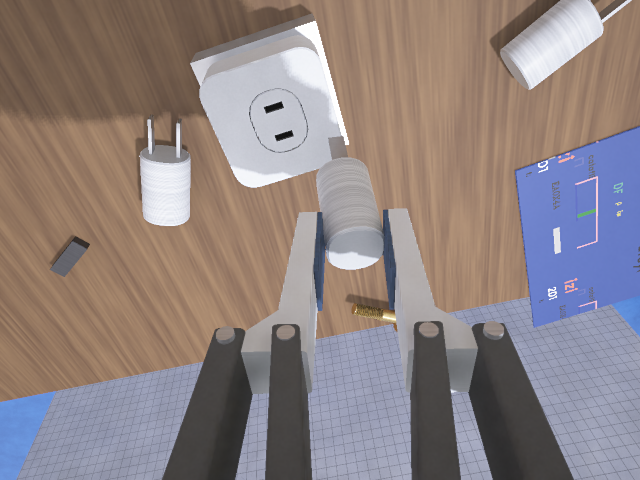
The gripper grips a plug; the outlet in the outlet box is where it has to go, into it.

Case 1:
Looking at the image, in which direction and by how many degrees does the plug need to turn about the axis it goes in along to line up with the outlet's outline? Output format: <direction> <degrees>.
counterclockwise 11
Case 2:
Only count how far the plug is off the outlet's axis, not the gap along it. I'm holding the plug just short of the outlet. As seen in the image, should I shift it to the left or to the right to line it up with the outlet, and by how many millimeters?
To the left, 21 mm
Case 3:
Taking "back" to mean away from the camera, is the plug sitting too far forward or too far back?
too far back
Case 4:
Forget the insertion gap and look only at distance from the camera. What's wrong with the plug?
Too far from the camera.
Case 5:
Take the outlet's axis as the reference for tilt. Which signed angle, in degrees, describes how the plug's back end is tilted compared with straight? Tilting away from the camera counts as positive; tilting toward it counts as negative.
+15°
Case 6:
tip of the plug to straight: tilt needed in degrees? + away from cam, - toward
+15°
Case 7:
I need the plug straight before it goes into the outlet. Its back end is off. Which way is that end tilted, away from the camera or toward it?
Away from the camera.
